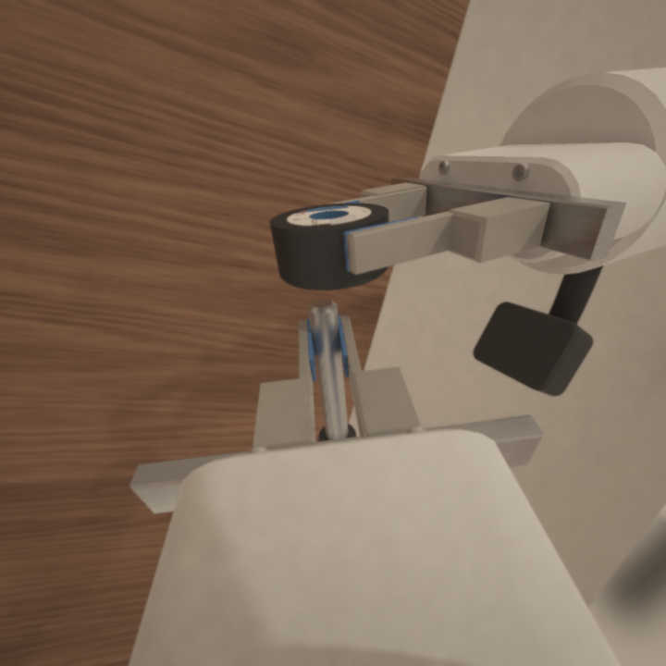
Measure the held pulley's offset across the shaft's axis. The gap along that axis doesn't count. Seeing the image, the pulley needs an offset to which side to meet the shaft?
The left
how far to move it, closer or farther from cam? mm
closer, 1.8 mm
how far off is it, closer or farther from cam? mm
farther, 1.8 mm
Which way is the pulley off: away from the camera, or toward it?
away
